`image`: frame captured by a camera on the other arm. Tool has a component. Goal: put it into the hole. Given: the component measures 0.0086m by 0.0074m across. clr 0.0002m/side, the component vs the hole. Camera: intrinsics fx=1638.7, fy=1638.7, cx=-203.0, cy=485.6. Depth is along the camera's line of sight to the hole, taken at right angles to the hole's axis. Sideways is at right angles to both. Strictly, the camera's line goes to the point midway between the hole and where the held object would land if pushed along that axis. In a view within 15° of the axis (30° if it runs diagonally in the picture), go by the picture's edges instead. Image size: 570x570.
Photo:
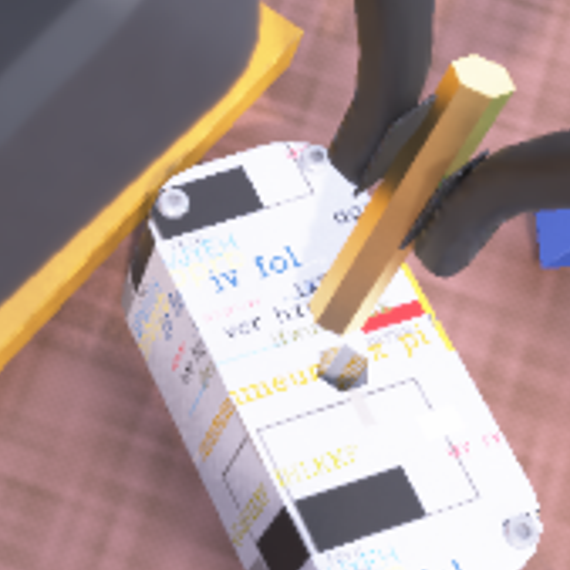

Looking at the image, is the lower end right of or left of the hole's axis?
left

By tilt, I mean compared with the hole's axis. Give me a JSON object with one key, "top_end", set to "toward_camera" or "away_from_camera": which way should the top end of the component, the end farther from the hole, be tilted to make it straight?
{"top_end": "toward_camera"}

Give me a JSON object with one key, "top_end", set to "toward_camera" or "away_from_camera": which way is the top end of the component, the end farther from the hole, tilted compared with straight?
{"top_end": "away_from_camera"}

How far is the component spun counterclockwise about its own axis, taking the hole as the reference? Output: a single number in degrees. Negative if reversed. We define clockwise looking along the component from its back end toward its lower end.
12

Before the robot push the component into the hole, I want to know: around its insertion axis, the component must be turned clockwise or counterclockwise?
Clockwise
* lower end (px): [334, 316]
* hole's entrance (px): [342, 367]
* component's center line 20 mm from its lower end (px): [394, 219]
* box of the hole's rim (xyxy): [317, 343, 368, 392]
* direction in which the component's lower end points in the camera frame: [-0.17, 0.60, 0.78]
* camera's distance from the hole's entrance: 27.3 cm
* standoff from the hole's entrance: 14.4 mm
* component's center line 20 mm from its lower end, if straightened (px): [377, 247]
